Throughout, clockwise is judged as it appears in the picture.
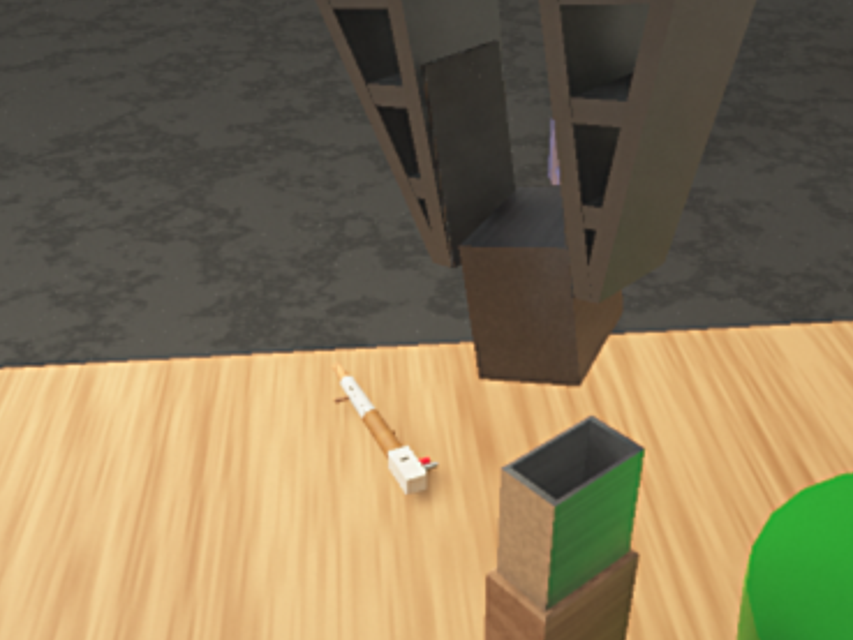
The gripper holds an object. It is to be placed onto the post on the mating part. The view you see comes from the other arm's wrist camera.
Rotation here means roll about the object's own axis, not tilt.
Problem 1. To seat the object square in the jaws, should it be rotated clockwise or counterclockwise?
Clockwise

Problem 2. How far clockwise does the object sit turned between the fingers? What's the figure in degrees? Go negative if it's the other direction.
-23
